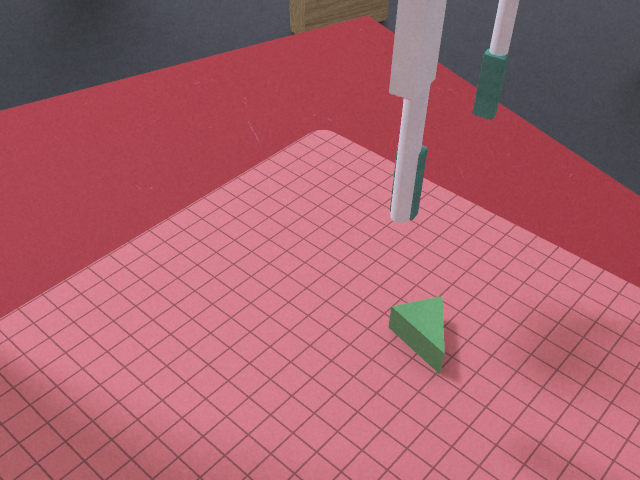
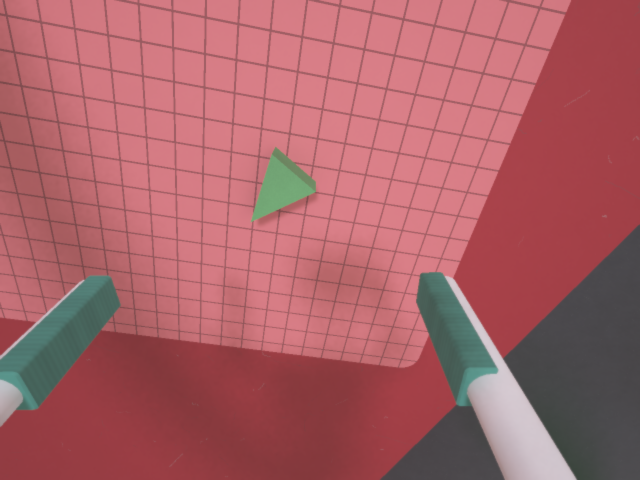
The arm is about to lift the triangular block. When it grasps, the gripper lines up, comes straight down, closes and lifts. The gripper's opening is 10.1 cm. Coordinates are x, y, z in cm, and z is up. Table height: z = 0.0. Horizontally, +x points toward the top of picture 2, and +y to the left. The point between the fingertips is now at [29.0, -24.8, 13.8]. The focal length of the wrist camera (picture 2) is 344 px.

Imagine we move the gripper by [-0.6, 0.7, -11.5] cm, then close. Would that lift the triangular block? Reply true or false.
false

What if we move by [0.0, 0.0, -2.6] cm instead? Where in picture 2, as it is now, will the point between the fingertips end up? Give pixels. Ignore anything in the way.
[275, 250]

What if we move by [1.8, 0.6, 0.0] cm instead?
[243, 241]

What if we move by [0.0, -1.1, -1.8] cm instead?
[301, 261]

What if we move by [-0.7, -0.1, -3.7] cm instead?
[282, 252]

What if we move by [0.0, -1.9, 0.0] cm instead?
[324, 289]

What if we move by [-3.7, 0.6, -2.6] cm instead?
[266, 323]

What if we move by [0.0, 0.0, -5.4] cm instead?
[282, 222]

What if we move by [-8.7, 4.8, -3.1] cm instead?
[196, 389]
